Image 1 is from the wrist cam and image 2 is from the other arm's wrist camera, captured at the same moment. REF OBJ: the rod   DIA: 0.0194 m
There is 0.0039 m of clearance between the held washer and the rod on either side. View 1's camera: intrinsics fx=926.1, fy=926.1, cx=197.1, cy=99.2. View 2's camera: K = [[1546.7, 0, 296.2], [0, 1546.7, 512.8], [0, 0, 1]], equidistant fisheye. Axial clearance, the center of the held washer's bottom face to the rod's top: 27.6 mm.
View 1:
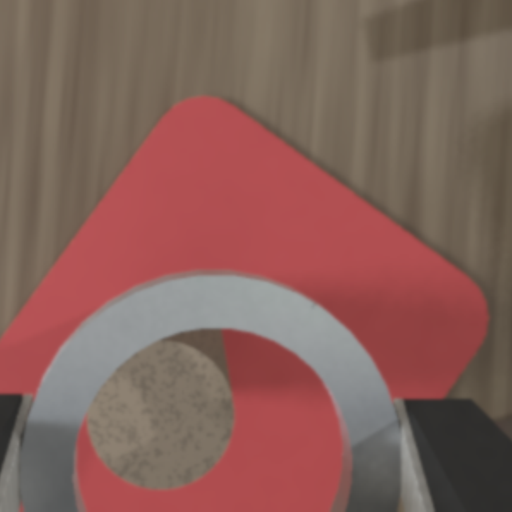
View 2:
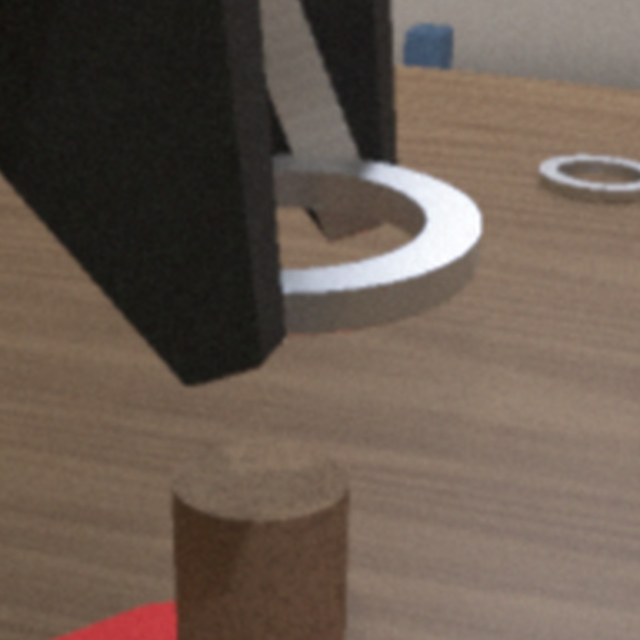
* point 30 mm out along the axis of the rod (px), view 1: [151, 507]
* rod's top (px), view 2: [260, 478]
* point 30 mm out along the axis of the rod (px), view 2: [260, 211]
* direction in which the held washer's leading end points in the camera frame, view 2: [0.01, 0.85, 0.52]
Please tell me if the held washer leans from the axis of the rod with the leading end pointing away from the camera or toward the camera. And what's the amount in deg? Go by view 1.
0°
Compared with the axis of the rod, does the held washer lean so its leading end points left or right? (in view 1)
left
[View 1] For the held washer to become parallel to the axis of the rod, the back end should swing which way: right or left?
left
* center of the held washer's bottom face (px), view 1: [210, 453]
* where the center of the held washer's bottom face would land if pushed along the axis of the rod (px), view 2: [284, 508]
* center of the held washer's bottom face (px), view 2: [286, 256]
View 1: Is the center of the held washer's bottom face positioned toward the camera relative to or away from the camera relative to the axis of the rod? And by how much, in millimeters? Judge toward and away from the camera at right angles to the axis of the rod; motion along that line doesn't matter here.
toward, 4.5 mm
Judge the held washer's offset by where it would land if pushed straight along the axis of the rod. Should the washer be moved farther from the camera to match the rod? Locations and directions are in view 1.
Yes
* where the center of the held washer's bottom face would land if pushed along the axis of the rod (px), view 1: [205, 380]
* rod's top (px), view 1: [160, 414]
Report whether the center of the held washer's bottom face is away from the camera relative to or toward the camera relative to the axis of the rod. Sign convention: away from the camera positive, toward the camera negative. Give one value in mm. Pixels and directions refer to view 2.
-6.9
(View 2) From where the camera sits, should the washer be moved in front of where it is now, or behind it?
behind
